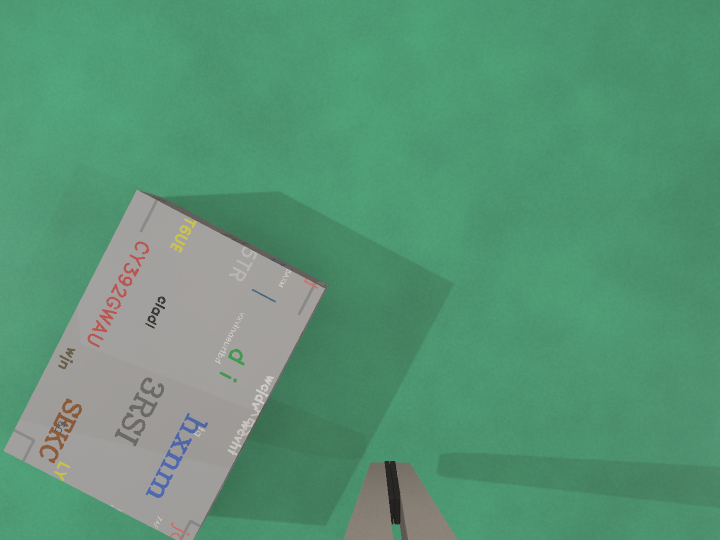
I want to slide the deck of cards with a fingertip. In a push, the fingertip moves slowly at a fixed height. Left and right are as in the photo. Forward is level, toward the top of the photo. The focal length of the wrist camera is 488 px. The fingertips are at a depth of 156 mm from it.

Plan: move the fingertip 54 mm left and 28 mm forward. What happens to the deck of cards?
It slides along with almost no turn.
